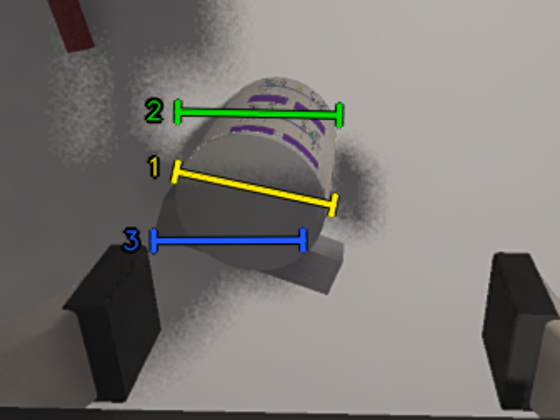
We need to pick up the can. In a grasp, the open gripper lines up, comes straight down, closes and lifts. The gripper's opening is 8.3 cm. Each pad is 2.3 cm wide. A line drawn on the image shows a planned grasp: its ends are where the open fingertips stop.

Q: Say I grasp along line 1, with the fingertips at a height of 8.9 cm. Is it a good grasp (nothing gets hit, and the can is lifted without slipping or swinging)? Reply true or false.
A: true
